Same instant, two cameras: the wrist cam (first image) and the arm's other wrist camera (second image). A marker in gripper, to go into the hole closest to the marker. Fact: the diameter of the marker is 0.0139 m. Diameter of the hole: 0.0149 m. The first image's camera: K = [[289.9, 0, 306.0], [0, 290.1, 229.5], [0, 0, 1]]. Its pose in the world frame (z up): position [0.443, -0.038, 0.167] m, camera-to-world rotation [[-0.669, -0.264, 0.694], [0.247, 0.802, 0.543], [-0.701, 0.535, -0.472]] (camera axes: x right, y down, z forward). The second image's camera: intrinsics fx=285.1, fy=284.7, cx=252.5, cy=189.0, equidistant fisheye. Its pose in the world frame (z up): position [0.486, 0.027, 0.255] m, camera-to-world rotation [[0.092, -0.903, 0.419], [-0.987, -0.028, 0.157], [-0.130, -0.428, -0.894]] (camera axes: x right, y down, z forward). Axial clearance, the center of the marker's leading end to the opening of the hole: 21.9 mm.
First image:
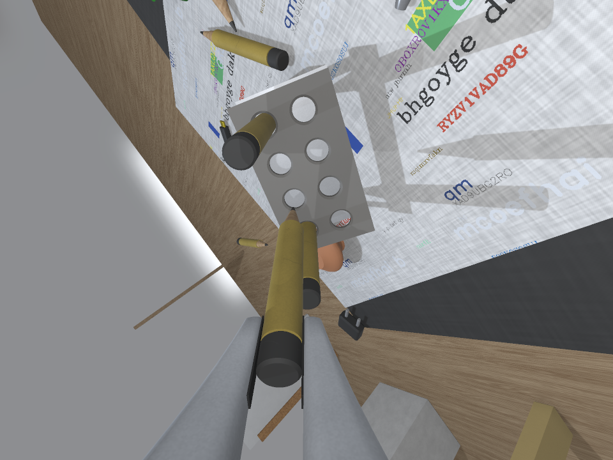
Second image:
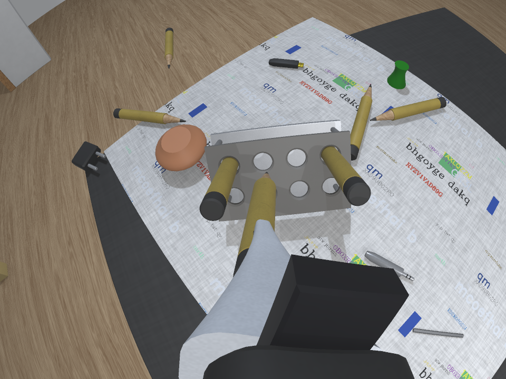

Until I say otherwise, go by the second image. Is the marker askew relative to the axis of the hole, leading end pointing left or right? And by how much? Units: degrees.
Right, 2°
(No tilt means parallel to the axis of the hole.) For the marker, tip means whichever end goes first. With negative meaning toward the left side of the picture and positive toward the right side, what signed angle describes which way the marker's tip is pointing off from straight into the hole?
+2°
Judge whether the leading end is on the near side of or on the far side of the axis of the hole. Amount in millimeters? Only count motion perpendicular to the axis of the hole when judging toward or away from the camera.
Far side, 0.8 mm
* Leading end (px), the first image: (293, 207)
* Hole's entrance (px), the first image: (294, 199)
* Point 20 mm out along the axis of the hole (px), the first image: (293, 211)
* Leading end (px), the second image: (266, 172)
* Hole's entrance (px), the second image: (262, 162)
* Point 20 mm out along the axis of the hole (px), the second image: (262, 170)
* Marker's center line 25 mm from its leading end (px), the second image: (265, 185)
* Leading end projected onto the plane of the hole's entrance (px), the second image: (266, 163)
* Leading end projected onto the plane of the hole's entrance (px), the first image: (294, 195)
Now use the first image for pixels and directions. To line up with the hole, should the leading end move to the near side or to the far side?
Far side
